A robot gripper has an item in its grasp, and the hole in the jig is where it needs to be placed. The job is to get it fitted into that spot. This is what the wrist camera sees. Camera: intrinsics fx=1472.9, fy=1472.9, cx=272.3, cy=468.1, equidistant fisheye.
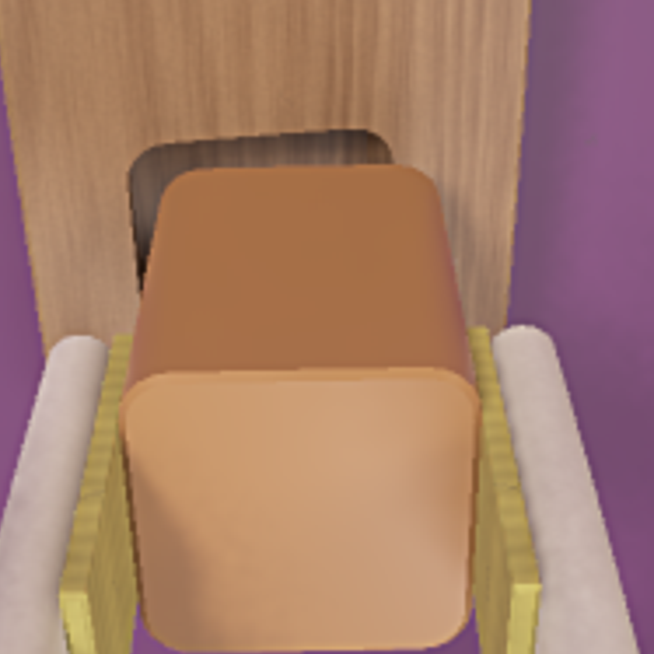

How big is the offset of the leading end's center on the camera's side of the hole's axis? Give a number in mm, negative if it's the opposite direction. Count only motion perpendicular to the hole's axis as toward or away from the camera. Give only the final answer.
+1.3
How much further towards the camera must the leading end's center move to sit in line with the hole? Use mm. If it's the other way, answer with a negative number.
-1.3
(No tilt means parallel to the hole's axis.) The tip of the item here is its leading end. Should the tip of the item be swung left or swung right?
It should be swung left.
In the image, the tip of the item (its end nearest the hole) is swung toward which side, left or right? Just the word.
right
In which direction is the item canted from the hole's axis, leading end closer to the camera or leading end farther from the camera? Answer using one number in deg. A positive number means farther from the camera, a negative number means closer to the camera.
+9.4
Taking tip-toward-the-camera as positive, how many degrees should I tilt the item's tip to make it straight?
9.4 degrees
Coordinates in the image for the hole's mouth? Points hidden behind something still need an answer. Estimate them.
(263, 246)
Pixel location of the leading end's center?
(302, 289)
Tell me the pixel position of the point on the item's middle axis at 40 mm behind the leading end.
(302, 474)
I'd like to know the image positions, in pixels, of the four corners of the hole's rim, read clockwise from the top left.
(123, 147), (393, 125), (388, 337), (145, 359)
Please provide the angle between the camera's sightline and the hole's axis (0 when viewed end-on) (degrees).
34.5 degrees
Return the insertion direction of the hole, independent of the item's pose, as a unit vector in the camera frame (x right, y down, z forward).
[-0.11, -0.67, 0.73]
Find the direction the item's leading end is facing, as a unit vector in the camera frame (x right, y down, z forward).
[0.02, -0.57, 0.82]
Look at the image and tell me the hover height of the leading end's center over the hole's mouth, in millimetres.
12.6 mm
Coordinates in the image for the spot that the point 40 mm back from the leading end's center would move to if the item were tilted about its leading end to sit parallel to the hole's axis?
(350, 516)
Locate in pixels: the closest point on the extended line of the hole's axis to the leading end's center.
(274, 303)
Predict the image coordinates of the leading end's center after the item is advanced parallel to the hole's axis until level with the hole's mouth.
(290, 233)
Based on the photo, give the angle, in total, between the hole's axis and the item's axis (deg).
10.9 degrees
